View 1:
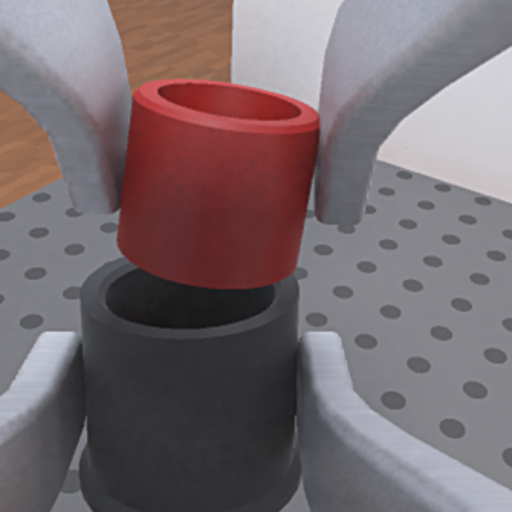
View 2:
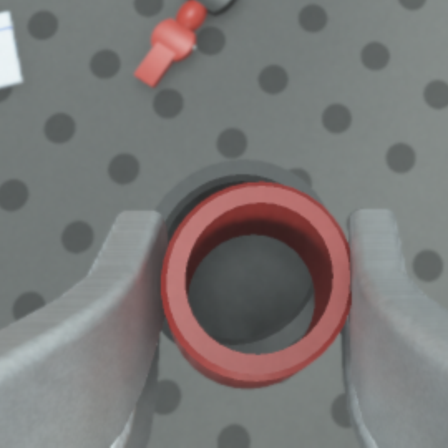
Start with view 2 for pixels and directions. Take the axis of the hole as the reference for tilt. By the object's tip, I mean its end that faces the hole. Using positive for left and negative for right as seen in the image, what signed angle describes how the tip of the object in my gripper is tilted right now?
8°
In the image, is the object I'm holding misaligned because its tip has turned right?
No
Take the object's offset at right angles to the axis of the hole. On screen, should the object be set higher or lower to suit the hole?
higher
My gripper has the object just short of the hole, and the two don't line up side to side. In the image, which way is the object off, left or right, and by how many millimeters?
Right, 3.5 mm
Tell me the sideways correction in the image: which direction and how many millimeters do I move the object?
Left, 3.5 mm
